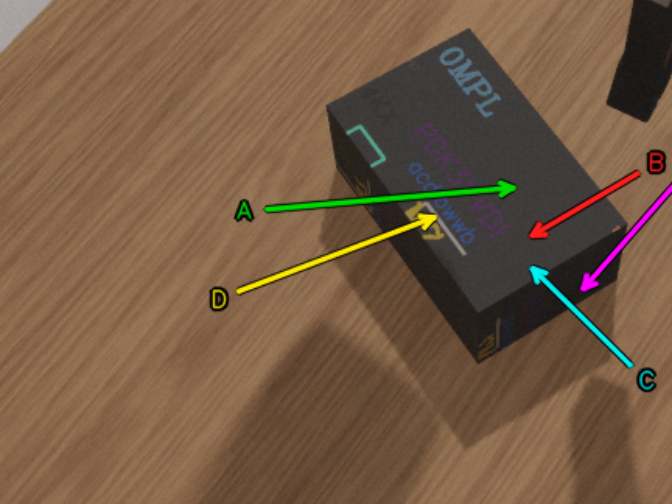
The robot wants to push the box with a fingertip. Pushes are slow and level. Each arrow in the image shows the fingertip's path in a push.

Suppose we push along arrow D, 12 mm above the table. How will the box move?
It slides along with almost no turn.
